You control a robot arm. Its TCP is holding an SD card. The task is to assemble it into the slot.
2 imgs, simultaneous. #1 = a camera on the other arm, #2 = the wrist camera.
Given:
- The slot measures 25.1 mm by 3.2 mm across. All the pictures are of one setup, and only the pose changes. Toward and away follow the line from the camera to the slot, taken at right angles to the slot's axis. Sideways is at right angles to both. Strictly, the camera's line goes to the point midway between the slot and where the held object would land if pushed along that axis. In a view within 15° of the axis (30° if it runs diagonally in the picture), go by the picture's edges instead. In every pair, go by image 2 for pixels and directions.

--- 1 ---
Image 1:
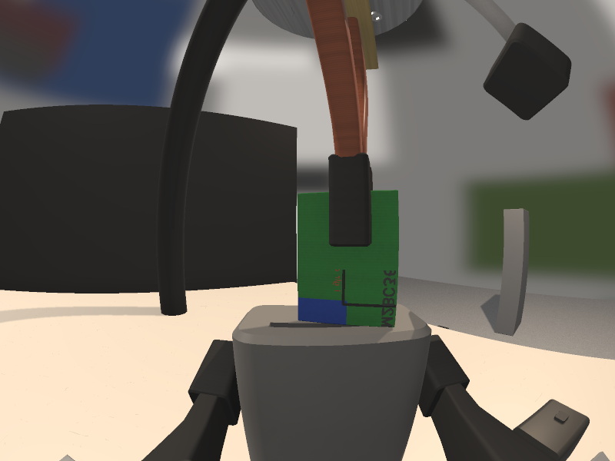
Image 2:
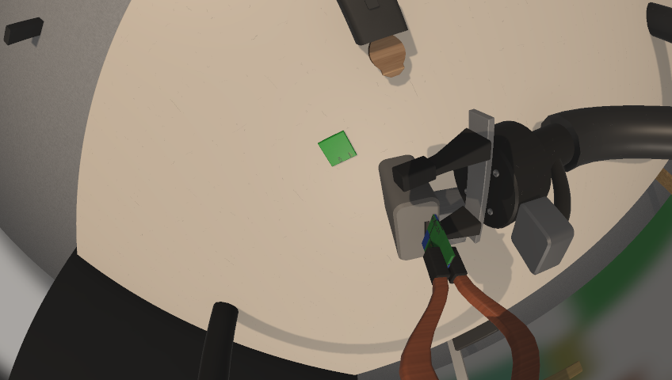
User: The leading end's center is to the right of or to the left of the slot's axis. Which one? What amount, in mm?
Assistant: 2.4 mm right

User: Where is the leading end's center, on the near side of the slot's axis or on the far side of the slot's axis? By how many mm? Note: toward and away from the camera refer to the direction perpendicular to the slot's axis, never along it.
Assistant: 5.8 mm to the near side

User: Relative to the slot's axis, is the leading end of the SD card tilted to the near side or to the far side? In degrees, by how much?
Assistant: 0°

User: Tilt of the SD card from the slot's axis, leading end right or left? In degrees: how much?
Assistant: 0°
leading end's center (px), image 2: (428, 229)

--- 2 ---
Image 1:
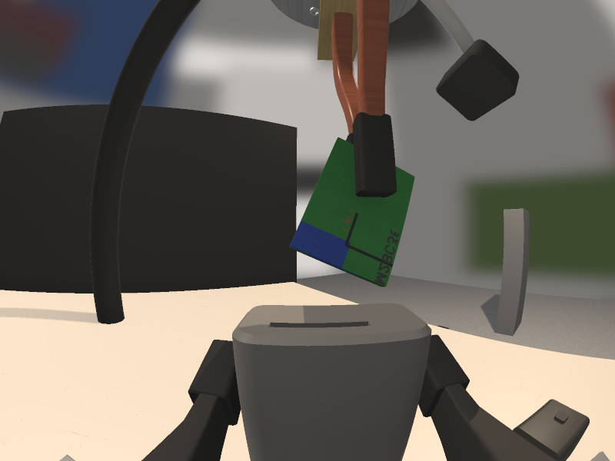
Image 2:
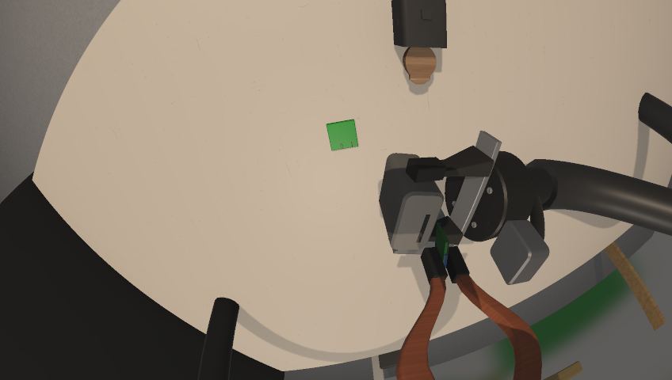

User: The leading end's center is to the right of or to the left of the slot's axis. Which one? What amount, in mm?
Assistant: 5.4 mm right

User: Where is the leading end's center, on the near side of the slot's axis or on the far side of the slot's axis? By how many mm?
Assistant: 1.2 mm to the near side

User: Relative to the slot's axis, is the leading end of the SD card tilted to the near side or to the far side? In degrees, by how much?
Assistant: 28° to the far side

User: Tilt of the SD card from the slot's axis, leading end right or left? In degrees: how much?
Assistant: 2° right
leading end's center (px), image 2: (436, 240)

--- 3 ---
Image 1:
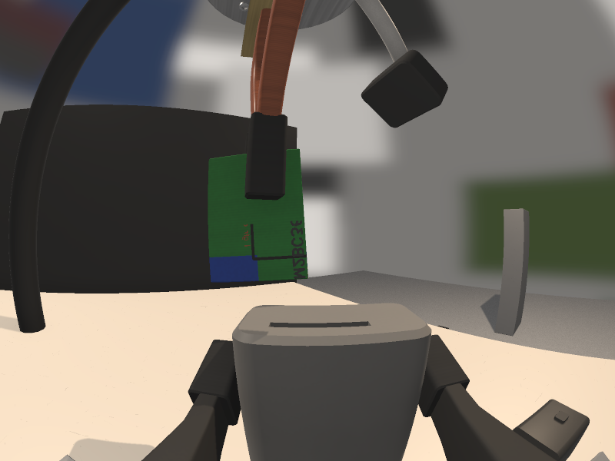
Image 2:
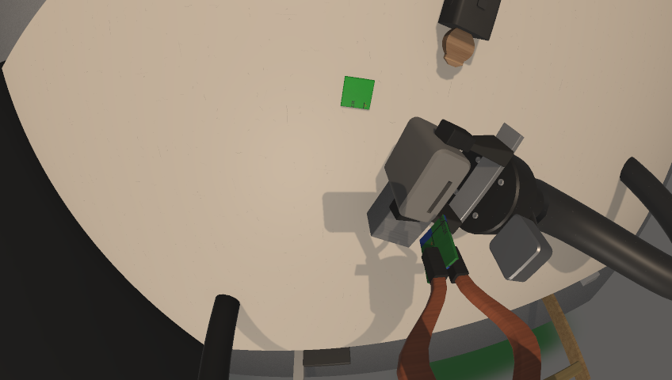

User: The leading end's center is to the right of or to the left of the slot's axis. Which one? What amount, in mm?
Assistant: 12.0 mm left

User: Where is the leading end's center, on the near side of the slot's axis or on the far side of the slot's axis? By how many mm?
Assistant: 8.8 mm to the far side

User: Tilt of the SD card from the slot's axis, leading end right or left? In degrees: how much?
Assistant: 6° right
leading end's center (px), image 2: (431, 228)

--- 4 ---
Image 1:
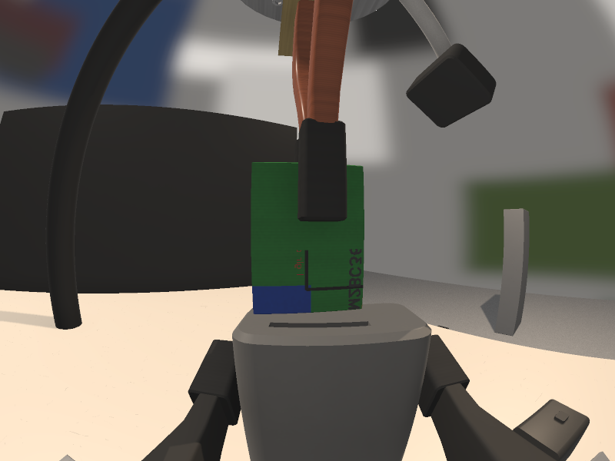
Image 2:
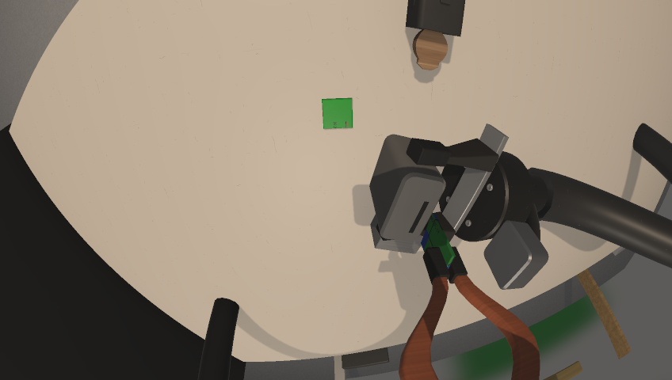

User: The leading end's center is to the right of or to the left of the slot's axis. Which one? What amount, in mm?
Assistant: 2.7 mm right

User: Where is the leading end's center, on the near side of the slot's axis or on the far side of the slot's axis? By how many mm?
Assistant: 6.0 mm to the far side

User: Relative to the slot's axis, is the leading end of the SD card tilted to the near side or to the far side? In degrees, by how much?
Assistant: 1° to the near side

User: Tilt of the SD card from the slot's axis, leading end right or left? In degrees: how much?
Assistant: 1° left
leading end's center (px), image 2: (427, 228)
